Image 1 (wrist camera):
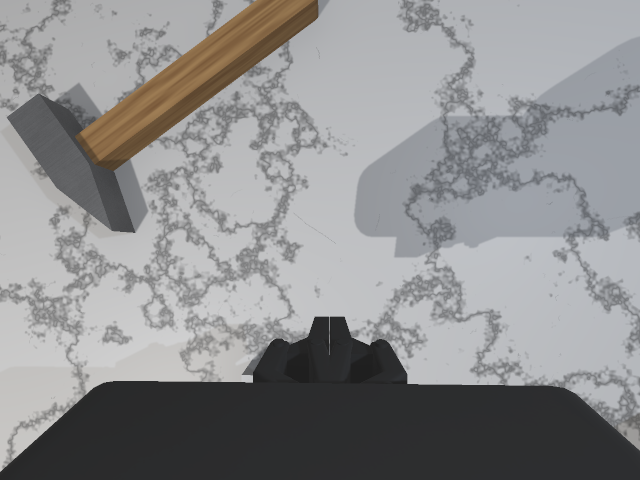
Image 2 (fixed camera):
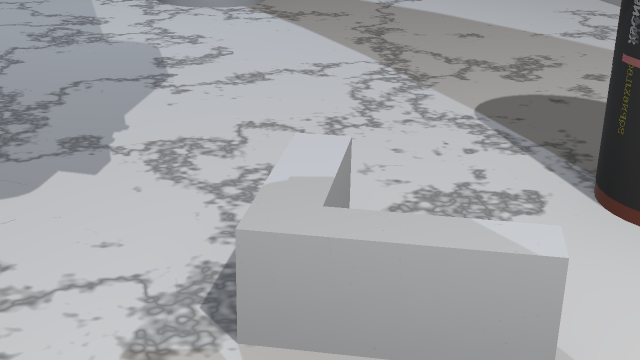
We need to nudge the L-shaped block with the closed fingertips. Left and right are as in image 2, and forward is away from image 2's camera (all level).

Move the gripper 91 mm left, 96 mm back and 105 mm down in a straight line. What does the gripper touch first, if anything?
The table
